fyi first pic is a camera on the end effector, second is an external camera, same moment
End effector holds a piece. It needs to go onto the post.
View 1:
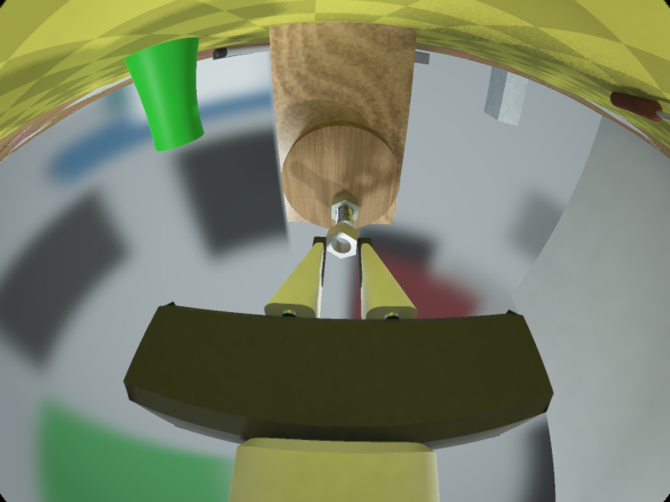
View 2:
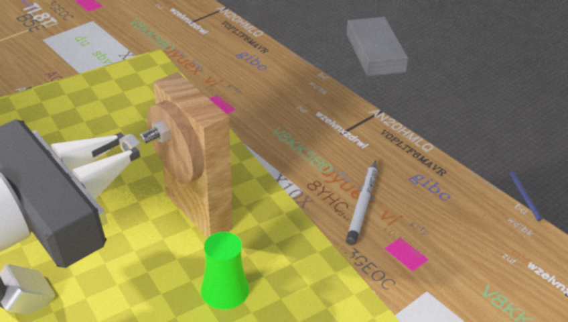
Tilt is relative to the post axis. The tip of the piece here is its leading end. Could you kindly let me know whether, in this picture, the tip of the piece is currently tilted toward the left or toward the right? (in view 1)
The tip is tilted toward the right.
